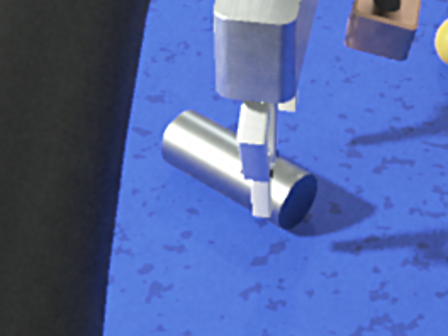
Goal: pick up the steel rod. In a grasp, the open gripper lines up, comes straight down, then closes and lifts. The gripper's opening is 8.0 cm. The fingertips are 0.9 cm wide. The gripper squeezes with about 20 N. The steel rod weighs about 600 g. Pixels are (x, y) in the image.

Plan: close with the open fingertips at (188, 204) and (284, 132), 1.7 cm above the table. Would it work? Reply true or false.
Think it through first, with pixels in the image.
Way in: clear.
The fingers overlap it by 1.7 cm from their tips.
Width at the pads: 3.3 cm
Once gripped, the pads press on it head-on.
Weight: about 600 g
Center of mass: (238, 168), 0.1 cm horizontally from the middle of where it's gripped
The pads can hold that.
Answer: true
